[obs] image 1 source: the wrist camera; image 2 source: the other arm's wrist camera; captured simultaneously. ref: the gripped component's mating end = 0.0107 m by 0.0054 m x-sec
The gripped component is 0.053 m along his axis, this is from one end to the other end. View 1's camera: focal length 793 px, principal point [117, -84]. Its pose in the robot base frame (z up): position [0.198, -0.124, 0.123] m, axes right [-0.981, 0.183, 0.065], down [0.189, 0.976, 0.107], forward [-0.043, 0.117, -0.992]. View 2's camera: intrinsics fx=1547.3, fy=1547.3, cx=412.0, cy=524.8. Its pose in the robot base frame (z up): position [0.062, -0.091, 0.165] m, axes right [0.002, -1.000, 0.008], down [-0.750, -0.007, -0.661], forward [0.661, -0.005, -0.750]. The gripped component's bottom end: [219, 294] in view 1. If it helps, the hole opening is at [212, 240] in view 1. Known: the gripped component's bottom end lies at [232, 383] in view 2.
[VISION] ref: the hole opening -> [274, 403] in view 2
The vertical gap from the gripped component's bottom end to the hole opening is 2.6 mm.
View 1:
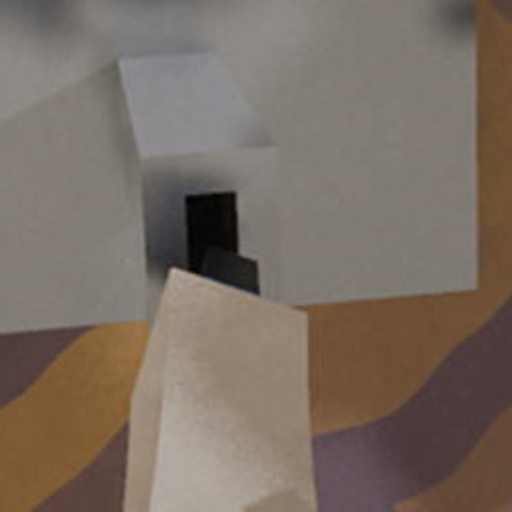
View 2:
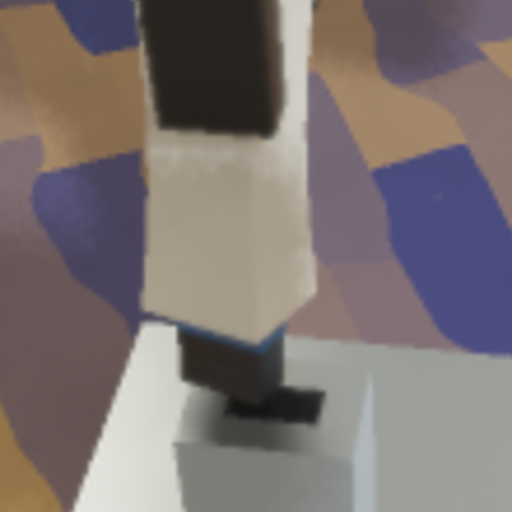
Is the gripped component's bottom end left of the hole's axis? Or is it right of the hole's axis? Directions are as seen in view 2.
Left

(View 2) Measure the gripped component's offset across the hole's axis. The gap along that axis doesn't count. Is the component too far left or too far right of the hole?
left

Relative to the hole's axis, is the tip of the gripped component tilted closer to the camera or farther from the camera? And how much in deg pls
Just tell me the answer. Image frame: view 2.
Closer, 11°

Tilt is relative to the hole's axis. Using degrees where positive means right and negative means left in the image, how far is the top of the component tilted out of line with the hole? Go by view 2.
4°

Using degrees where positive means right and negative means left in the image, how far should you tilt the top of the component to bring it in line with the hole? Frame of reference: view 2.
-4°

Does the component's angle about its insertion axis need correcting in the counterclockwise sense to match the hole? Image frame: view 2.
Yes.

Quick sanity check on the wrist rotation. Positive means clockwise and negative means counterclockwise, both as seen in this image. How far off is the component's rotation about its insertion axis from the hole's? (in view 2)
19°

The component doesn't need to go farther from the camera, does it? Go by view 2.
No, it doesn't.

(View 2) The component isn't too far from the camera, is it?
Yes, it is.
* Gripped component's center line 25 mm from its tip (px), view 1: [214, 477]
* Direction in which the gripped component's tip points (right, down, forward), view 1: [0.14, -0.10, 0.98]
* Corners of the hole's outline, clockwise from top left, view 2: [232, 381], [326, 390], [318, 425], [222, 416]
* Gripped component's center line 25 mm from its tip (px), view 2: [228, 179]
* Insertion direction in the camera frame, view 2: [-0.01, 0.66, 0.75]
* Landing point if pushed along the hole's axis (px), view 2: [234, 399]
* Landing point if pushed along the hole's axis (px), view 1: [215, 281]

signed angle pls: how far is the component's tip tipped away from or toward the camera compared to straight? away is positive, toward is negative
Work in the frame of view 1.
+4°
